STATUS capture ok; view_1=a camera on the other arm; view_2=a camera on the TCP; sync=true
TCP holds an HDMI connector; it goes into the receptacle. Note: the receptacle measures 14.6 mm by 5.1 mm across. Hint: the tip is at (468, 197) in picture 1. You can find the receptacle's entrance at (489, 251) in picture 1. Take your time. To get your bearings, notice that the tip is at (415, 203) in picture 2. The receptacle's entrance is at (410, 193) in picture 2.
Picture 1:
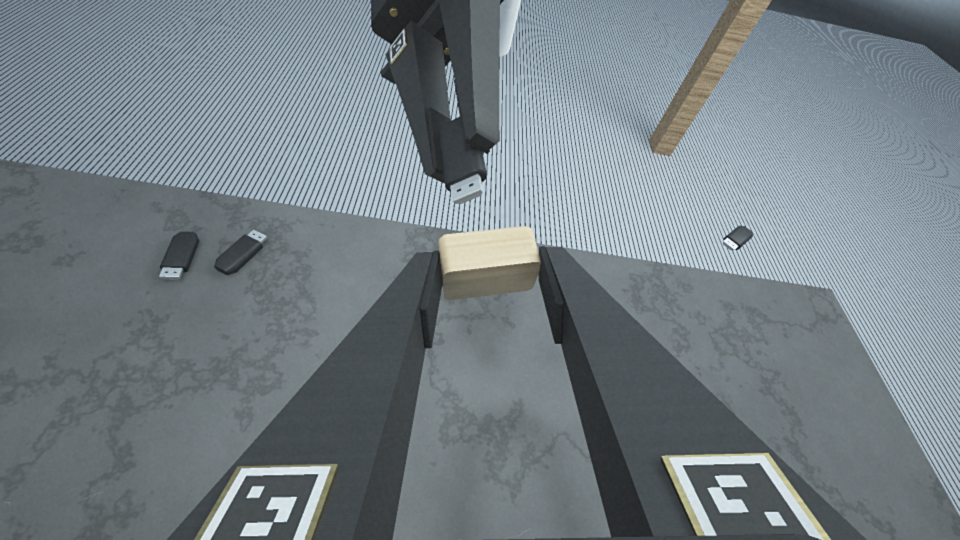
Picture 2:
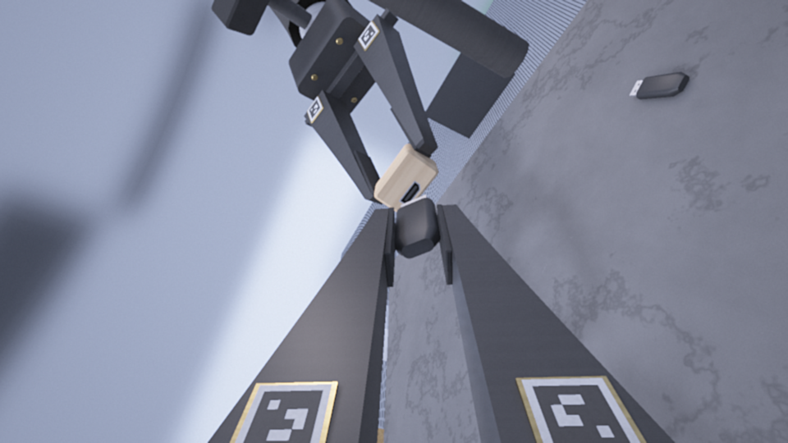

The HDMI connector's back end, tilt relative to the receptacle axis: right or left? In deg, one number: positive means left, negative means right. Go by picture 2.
1
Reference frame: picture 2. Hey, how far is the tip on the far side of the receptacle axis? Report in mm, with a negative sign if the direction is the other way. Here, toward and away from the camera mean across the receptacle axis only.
-5
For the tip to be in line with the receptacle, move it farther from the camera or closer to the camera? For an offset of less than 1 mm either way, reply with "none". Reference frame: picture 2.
Farther
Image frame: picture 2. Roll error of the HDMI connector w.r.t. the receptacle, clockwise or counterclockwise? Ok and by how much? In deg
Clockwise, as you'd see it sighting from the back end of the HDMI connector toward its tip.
Clockwise, 29 degrees
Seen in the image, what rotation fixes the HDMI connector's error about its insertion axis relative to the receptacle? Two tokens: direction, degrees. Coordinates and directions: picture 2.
anticlockwise 29
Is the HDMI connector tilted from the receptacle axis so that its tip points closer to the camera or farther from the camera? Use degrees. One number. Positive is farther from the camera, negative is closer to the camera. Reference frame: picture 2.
-1
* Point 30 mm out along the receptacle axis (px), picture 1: (478, 194)
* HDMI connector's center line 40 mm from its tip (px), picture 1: (458, 133)
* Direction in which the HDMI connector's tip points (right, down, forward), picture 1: [0.13, 0.86, -0.50]
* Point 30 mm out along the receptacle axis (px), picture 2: (412, 213)
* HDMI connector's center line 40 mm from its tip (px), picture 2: (417, 240)
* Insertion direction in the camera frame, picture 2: [0.03, -0.40, 0.92]
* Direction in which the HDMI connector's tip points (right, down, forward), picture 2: [0.04, -0.42, 0.91]
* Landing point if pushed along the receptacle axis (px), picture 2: (413, 186)
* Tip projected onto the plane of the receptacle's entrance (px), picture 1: (478, 250)
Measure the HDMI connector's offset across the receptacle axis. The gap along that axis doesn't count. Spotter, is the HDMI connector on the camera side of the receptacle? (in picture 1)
Yes
